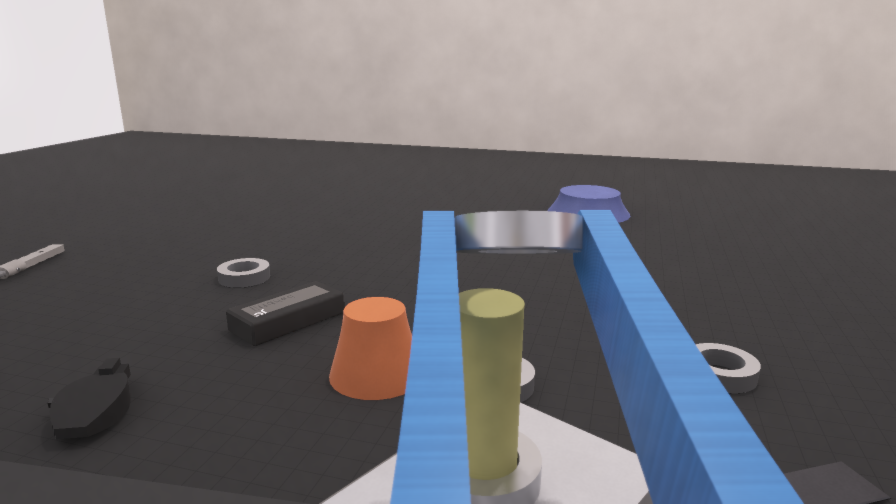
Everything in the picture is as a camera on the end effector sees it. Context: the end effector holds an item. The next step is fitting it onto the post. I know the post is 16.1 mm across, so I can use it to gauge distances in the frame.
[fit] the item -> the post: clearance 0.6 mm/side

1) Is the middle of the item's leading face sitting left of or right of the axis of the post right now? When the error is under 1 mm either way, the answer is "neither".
Right
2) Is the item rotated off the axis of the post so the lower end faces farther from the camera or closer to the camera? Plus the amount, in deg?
Closer, 22°
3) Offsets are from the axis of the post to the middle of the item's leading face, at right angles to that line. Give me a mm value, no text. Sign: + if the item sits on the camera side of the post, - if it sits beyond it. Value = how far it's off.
-3
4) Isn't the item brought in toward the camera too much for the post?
No
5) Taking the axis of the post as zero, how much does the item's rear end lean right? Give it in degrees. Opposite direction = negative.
-2
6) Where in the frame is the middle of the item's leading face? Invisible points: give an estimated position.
[517, 251]
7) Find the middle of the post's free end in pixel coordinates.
[487, 302]
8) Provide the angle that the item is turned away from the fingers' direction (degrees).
123°
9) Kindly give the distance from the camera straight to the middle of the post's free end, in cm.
13.9 cm
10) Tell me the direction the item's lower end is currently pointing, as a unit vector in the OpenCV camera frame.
[0.00, 1.00, -0.05]
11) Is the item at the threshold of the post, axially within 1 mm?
No
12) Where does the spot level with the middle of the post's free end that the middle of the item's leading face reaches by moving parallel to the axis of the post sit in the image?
[515, 298]
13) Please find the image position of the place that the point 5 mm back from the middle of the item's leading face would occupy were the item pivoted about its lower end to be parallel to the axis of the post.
[518, 229]
